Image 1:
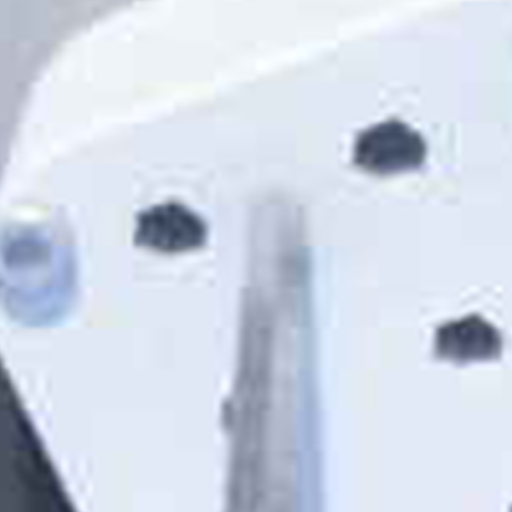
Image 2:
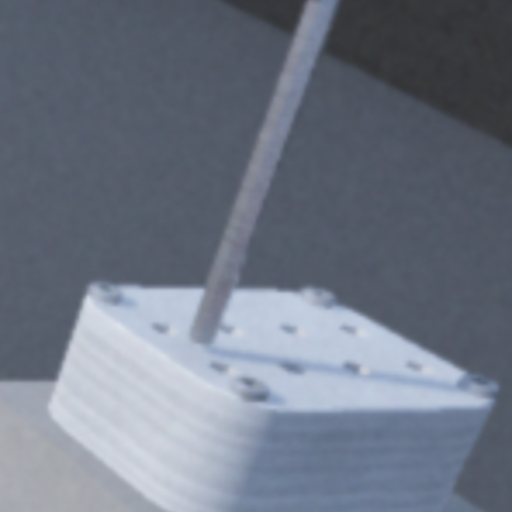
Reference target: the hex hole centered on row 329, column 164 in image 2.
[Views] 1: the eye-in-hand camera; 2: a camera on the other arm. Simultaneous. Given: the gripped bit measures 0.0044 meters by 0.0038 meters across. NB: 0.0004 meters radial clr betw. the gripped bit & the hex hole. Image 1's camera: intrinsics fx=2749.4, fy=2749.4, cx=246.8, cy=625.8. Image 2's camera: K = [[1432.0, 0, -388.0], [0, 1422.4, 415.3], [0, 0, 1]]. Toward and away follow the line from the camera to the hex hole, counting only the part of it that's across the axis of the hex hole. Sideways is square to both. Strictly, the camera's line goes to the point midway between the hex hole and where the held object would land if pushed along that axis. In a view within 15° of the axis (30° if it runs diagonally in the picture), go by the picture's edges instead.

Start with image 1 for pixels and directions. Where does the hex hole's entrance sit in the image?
(389, 156)

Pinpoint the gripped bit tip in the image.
(276, 215)

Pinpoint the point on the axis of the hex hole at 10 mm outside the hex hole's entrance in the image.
(388, 221)

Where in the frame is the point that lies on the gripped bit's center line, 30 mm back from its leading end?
(264, 436)

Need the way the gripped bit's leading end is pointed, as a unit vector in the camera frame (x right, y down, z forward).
[0.03, -0.52, 0.85]

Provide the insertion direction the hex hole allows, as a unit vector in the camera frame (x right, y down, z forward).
[0.05, -0.53, 0.85]

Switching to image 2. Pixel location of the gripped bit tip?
(200, 341)

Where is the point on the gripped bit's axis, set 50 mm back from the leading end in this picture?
(312, 34)

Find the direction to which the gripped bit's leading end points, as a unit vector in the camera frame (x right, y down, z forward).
[-0.15, 0.89, 0.43]

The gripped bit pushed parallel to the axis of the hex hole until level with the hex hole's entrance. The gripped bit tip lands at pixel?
(197, 349)

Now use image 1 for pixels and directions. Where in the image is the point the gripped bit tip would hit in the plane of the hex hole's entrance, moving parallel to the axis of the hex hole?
(277, 206)

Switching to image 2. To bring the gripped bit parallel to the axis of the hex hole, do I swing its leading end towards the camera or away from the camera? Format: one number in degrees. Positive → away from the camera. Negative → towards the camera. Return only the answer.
1

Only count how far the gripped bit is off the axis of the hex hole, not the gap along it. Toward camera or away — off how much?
5.0 mm toward the camera.

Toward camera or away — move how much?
5.0 mm away from the camera.

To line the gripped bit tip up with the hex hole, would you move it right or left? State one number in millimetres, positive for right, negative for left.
-6.0
